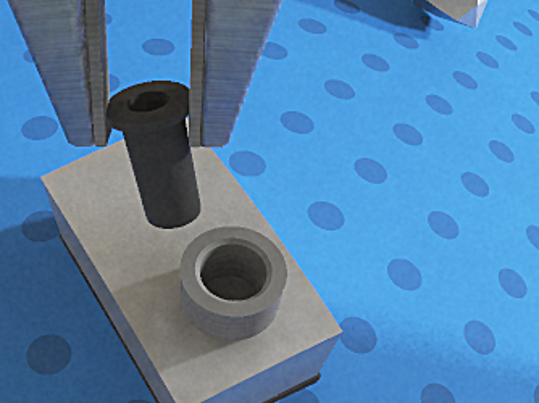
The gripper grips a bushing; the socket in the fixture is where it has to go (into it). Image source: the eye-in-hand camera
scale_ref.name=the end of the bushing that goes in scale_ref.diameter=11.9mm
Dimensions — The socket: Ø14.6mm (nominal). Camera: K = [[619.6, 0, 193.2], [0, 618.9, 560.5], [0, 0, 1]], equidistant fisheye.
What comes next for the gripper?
Swing the bushing's back end 8.4° right and 13.7° toward the camera, pivoting on its tip. Shift the bushing 13 mm right and 11 mm toward the camera. Then push it straight in.
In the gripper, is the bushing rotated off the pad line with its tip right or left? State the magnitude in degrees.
right, 8.8°
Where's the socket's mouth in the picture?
[233, 269]
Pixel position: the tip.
[173, 210]
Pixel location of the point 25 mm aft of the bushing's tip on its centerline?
[151, 116]
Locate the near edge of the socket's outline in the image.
[233, 298]
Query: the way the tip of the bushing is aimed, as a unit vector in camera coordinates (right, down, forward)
[0.13, 0.28, 0.95]
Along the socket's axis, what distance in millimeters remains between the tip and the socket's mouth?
6 mm
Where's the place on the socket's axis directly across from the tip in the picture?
[235, 254]
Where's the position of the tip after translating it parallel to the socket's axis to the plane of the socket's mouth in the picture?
[174, 226]
